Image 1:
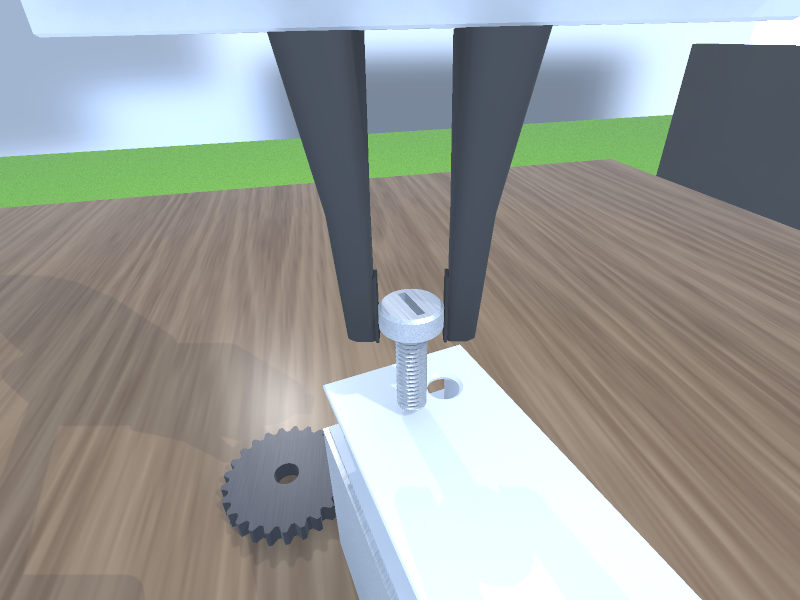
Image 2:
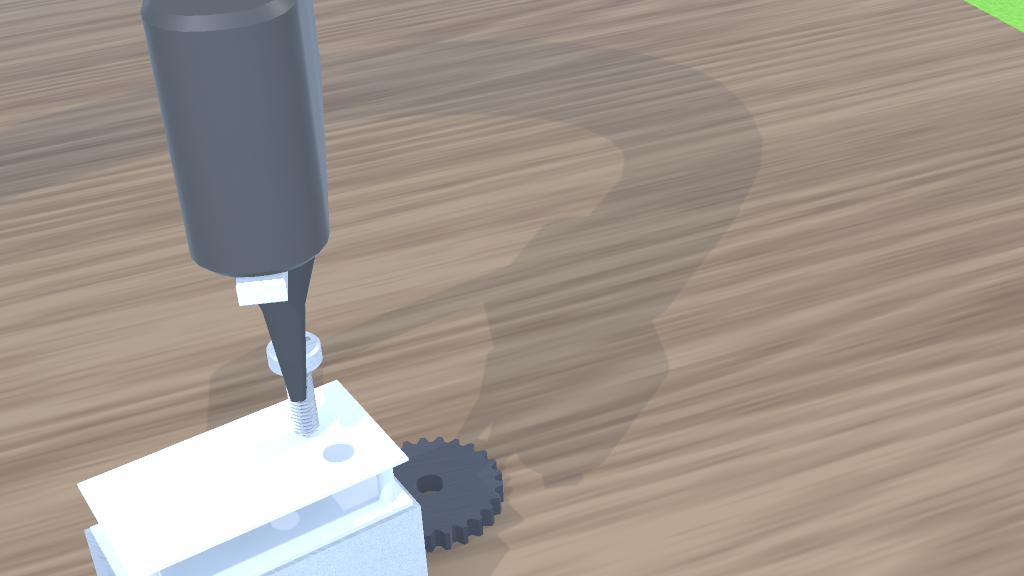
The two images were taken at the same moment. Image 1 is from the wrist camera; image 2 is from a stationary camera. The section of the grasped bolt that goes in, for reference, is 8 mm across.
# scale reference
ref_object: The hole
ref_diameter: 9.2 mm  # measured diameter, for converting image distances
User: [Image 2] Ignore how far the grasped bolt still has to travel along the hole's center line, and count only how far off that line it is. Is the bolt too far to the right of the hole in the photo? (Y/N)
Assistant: N
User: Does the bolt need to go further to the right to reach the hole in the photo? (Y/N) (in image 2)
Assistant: Y
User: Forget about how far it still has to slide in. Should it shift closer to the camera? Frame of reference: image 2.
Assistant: Yes
